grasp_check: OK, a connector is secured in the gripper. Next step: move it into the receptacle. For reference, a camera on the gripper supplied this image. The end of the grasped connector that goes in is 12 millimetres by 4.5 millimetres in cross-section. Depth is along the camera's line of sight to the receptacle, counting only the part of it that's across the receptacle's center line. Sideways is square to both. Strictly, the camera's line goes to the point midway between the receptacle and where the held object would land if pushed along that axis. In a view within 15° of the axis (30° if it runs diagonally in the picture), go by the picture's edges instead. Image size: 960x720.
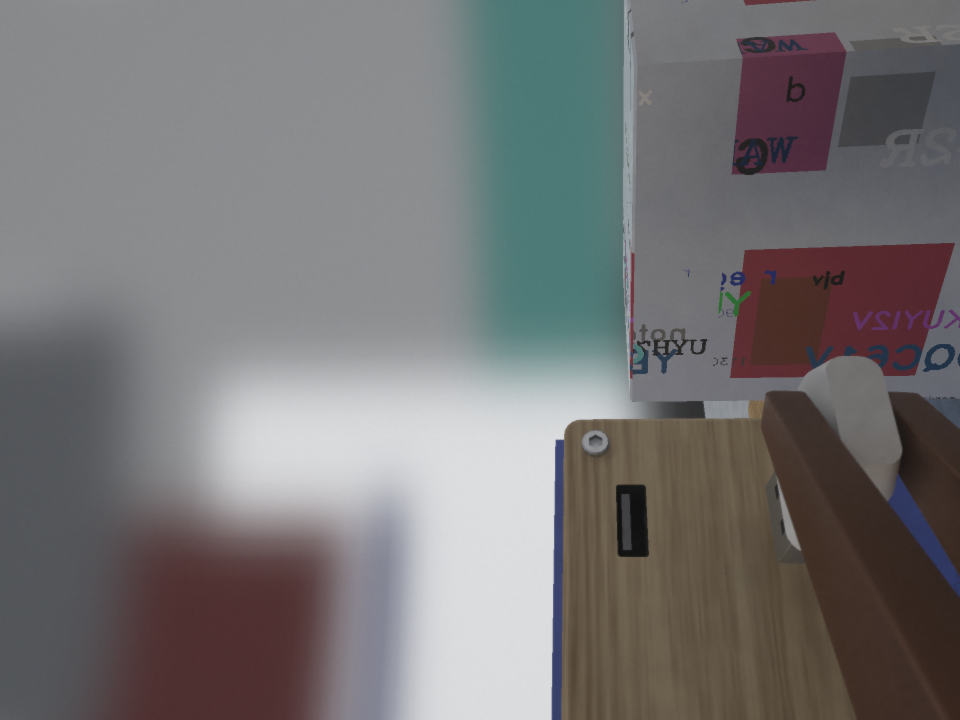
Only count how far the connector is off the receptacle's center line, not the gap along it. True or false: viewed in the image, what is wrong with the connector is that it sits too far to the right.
True
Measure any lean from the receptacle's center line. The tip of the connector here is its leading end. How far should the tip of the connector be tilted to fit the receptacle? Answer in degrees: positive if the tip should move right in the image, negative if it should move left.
+4°
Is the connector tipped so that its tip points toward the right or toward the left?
Its tip points toward the left.
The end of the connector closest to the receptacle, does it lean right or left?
It leans left.
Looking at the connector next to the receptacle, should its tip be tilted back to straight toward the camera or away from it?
Its tip should be tilted back away from the camera.
